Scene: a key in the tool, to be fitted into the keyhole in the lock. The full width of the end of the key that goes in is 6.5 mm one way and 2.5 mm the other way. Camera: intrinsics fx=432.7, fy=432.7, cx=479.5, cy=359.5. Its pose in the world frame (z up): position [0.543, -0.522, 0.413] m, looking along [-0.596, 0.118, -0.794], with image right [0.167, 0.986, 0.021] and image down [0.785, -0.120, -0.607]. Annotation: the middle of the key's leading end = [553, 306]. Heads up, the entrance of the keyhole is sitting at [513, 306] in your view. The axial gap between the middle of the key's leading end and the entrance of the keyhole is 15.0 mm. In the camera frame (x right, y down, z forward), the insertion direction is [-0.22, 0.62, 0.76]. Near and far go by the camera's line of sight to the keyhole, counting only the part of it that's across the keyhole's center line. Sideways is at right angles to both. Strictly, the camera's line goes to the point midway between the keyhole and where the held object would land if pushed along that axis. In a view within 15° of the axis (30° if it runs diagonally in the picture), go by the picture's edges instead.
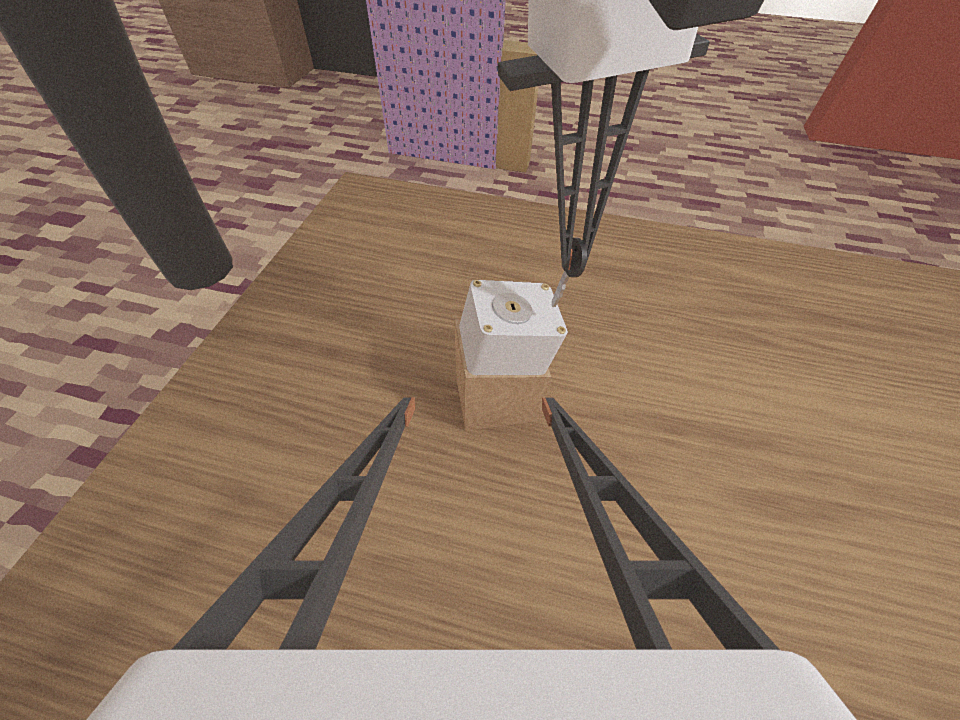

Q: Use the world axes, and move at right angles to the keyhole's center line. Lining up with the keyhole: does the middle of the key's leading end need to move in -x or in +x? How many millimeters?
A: -x, 13.3 mm
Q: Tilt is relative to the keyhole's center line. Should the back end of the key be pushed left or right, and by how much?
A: Right, 2°
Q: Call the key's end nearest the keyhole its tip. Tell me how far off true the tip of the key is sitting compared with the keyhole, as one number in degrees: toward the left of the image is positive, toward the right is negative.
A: -2°
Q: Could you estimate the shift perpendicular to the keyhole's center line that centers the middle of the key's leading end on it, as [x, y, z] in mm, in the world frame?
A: [-13.3, -24.0, 4.8]
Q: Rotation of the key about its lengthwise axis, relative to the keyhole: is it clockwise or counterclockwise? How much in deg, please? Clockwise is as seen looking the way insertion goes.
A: Hard to tell from this view: somewhere between 18° clockwise and 23° counterclockwise. I'd look again from closer, or from another side.
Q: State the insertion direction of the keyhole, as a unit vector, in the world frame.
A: [0.00, -0.20, -0.98]
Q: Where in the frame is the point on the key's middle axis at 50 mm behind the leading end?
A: [577, 251]
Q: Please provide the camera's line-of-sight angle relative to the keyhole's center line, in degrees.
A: 49°
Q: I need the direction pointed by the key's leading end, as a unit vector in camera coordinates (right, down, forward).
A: [-0.18, 0.63, 0.76]
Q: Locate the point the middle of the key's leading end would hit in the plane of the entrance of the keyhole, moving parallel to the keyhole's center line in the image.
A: [546, 320]
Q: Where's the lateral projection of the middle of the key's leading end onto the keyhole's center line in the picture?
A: [518, 292]
